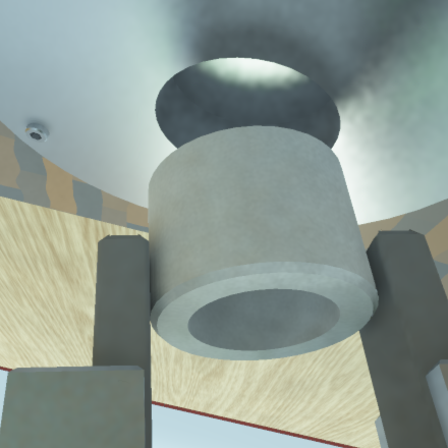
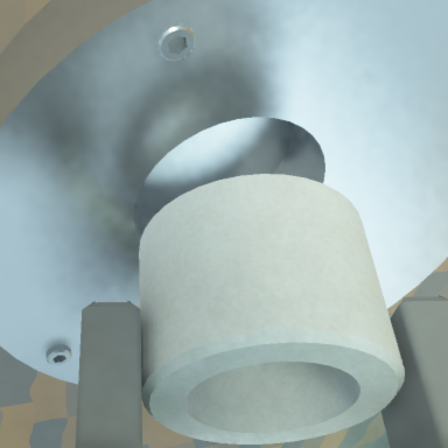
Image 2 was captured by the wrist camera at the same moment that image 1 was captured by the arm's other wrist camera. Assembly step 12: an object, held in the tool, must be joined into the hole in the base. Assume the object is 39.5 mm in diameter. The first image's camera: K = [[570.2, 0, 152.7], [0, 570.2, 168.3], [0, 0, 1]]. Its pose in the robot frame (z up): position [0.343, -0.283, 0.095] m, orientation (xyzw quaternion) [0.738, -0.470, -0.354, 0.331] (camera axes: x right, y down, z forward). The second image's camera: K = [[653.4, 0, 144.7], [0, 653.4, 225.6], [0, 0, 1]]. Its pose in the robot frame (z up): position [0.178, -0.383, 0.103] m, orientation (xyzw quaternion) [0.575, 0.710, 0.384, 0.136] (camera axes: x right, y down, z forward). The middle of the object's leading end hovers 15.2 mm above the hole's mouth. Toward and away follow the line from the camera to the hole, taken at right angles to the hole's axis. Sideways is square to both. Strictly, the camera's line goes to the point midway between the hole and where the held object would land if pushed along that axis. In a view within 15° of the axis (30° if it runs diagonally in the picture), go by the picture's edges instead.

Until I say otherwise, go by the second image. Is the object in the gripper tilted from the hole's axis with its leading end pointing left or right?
right
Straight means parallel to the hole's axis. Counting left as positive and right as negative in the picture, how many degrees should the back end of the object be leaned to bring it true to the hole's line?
-14°
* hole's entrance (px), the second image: (231, 199)
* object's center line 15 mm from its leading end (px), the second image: (260, 322)
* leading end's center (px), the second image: (249, 249)
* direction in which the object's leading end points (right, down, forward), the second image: [-0.02, -0.79, 0.62]
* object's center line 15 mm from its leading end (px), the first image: (253, 254)
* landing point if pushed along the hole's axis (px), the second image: (221, 192)
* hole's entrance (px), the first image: (244, 124)
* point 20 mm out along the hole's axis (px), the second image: (268, 275)
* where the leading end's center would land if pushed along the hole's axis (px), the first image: (252, 132)
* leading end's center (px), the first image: (243, 190)
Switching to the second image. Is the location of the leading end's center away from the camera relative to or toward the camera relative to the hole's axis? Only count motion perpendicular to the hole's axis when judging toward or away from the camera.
toward
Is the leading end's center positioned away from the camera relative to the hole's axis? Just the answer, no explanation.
no
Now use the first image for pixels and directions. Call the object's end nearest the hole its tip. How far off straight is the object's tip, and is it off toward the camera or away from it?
5°, away from the camera
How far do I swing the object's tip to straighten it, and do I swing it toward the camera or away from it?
5°, toward the camera
